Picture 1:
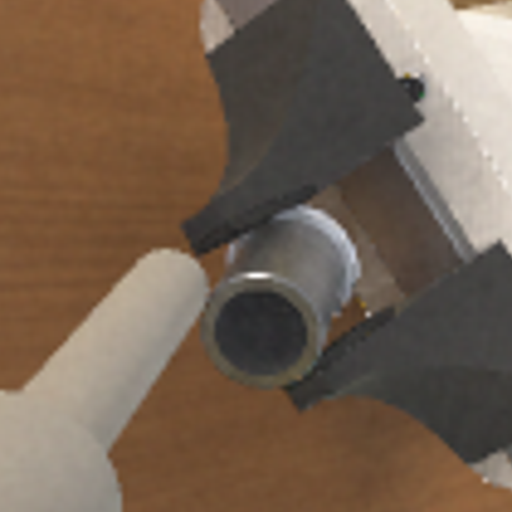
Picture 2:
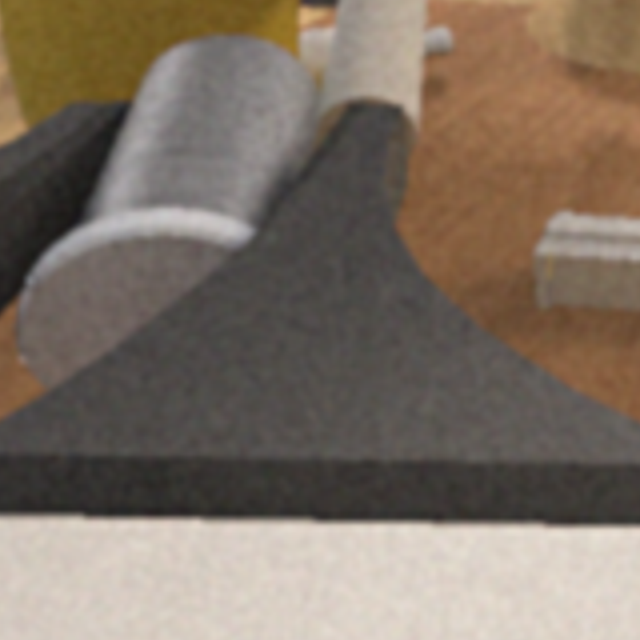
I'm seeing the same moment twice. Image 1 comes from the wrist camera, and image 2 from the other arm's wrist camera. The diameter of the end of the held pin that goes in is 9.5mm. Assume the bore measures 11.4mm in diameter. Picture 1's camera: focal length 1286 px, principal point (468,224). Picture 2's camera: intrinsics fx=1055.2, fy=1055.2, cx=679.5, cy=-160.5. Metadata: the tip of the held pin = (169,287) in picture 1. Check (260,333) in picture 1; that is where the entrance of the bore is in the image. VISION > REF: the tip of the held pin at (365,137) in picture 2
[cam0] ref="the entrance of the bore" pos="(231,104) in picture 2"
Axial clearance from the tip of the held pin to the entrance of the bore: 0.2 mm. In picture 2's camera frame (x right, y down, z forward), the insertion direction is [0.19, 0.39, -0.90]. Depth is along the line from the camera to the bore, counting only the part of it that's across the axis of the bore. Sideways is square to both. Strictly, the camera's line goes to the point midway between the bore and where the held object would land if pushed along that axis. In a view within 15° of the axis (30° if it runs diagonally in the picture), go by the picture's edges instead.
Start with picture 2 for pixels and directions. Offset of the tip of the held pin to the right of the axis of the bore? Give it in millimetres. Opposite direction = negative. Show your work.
Tip at (365,137), bore at (231,104)
Gap along the axis ≈ 0.2 mm
Pushed straight in, it lands at (365,139)
Its miss has a component of 137.9 px right
Scale that way ≈ 11.41 px/mm
Offset = 137.9 / 11.41 = 12.1 mm
Answer: +12.1
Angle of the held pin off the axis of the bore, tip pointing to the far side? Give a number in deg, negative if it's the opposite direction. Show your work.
Tip at (365,137)
20 mm back along its center line: (381,19)
If it were straight, that would be at (378,21)
The difference has a component of 2.6 px to the near side
At about 7.79 px/mm, that's 2.6 / 7.79 = 0.3 mm
Its back end leans asin(0.3 / 20) = 1° that way, so its tip points to the far side
Answer: +1
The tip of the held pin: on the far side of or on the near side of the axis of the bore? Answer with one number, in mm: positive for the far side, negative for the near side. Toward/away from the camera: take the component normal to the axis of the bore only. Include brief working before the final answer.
Picture 2: tip at (365,137), bore at (231,104)
Picture 1: tip at (169,287), bore at (260,333)
Let g be the gap along the axis, d the offset away from picture 2's camera, and s the offset to the right in picture 2
s ≈ 12.1 mm
In picture 2 it looks -0.7 mm out along the axis: 0.61 g - 0.79 d + 0.07 s = -0.7
In picture 1 it looks -0.3 mm out along the axis: 0.41 g + 0.89 d - 0.2 s = -0.3
Solving: g = 0.3 mm, d = 2.2 mm
Answer: +2.2
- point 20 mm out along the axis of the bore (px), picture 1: (227,402)
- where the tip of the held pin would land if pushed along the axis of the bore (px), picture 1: (169,286)
